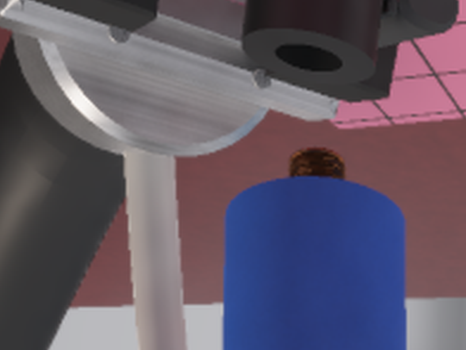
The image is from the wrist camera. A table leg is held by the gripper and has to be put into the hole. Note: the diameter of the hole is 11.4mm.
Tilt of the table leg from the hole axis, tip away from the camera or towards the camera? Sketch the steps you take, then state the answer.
If it were straight, the table leg would be seen about 76° from end-on
It's seen about 58° from end-on
Its rear end leans 76 - 58 = 18° towards the camera, so its tip points away from the camera
Answer: Away

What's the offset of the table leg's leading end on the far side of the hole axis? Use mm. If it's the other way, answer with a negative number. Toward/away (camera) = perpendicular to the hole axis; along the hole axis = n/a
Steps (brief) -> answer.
Tip at [317, 161], hole at [309, 58]
Gap along the axis ≈ 16.3 mm
Pushed straight in, it lands at [327, 68]
Its miss has a component of 7.0 px away from the camera
Scale that way ≈ 2.14 px/mm
Offset = 7.0 / 2.14 = 3.3 mm
Answer: 3.3

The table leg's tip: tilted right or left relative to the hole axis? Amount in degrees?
Left, 5°

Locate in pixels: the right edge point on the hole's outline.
[342, 64]

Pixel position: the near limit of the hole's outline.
[310, 45]

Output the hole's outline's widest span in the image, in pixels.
69 px

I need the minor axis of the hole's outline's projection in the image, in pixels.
25 px

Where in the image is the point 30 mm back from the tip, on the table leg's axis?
[316, 322]

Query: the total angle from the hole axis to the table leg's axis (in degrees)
19°
